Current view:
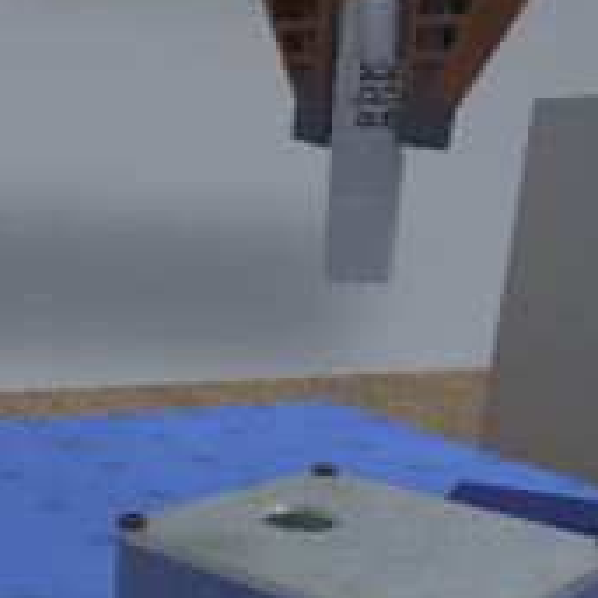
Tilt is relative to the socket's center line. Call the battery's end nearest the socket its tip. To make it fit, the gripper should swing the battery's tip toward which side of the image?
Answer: Left

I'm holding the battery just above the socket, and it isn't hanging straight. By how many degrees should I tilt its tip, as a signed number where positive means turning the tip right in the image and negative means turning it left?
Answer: -2°

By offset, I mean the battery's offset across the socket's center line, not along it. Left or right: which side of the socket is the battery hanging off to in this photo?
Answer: right

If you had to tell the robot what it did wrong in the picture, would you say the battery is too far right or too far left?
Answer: I'd say it's too far right.

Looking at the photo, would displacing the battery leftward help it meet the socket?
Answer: Yes
